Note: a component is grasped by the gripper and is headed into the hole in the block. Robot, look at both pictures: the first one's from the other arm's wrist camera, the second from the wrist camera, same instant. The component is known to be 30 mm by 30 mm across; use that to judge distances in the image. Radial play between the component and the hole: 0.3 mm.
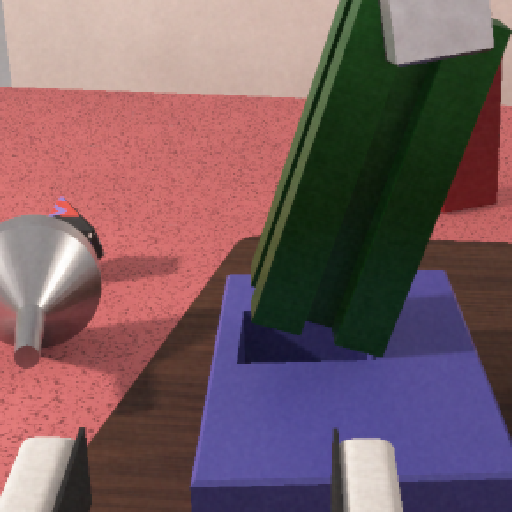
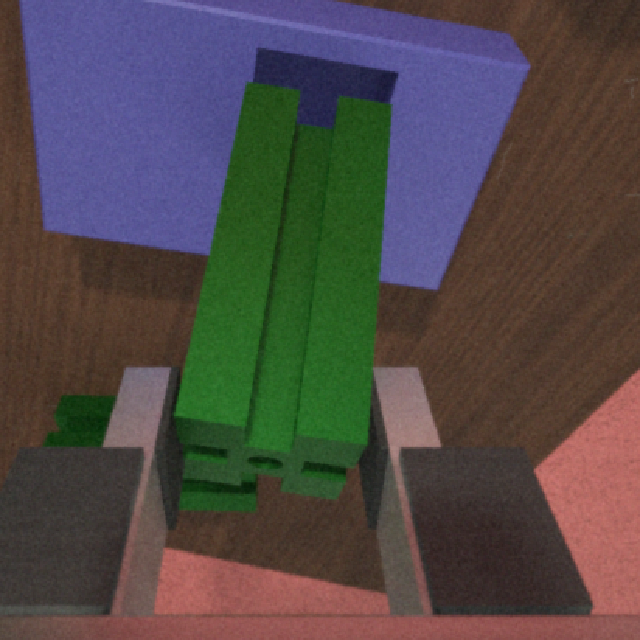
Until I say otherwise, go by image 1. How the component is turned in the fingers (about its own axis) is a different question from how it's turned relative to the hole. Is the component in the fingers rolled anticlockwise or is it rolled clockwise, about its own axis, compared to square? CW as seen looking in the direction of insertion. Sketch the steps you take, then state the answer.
Across its tip, its midline runs from [250, 293] to [374, 327]
Square in the fingers, that would run from [250, 295] to [373, 325]
So it's rolled about 4° clockwise
Answer: clockwise
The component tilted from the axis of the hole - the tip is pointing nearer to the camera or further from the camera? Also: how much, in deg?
further, 3 deg
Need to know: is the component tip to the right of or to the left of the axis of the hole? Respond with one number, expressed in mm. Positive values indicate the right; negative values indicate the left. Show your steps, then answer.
Tip at [313, 310], hole at [305, 334]
Gap along the axis ≈ 6.1 mm
Pushed straight in, it lands at [313, 335]
Its miss has a component of 7.9 px to the right
Scale that way ≈ 4.32 px/mm
Offset = 7.9 / 4.32 = 1.8 mm
Answer: 1.8
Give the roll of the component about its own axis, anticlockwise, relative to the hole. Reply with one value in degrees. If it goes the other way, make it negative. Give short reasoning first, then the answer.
Across its tip, its midline runs from [250, 293] to [374, 327]
Matched to the hole, that would run from [250, 292] to [374, 329]
So it's rolled about 3° anticlockwise
Answer: 3
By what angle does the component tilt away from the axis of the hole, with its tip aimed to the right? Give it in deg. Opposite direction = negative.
-19
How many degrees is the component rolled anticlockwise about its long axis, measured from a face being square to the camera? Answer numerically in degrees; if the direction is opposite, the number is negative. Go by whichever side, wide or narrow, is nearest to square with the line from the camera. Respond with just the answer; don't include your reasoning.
12
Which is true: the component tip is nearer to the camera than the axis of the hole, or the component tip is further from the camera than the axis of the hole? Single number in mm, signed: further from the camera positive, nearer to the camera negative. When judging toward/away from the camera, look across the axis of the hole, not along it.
-0.6
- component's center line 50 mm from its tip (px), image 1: [387, 107]
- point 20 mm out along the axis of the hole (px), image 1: [304, 252]
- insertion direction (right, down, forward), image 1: [0.02, 0.94, 0.33]
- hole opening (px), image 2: [314, 130]
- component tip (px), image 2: [310, 149]
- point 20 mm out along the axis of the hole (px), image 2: [315, 171]
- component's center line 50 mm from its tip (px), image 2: [282, 341]
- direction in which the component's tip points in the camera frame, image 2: [0.13, -0.89, 0.43]
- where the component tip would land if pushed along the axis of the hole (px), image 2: [310, 138]
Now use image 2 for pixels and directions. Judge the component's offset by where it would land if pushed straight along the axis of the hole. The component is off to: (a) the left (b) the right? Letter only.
a
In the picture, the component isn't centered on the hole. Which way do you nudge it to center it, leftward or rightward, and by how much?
Rightward, 0.9 mm
